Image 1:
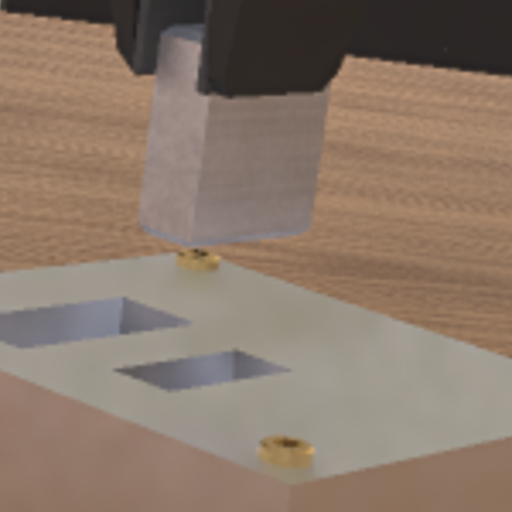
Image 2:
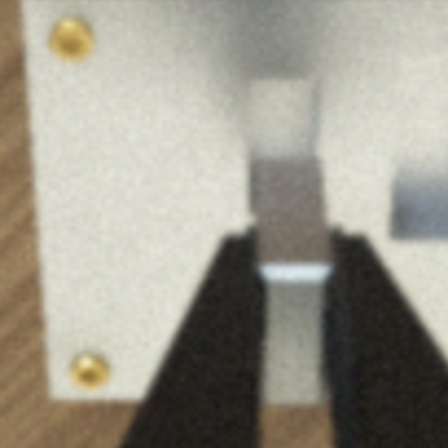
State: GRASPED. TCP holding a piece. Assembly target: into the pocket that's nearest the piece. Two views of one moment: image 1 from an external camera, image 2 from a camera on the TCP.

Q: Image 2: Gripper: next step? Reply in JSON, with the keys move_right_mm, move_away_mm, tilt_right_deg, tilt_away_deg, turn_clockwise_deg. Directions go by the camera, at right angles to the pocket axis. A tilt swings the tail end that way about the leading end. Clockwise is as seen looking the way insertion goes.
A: {"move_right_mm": 0.0, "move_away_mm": -0.2, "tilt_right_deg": 0, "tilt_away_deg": 0, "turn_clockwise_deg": 0}
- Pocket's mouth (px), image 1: (204, 370)
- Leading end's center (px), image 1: (224, 234)
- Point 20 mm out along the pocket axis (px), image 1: (229, 182)
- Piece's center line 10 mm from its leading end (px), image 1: (236, 139)
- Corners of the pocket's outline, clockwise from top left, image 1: (111, 369), (236, 349), (293, 370), (169, 391)
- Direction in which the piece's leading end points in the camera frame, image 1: [-0.15, 0.95, 0.27]
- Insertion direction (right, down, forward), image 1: [-0.15, 0.95, 0.27]
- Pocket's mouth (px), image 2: (283, 149)
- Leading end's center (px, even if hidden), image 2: (286, 222)
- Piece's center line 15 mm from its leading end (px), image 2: (291, 305)
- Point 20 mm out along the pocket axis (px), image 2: (288, 249)
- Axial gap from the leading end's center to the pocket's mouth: 14.5 mm
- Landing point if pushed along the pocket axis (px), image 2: (283, 151)
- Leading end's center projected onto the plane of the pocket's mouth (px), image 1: (205, 369)
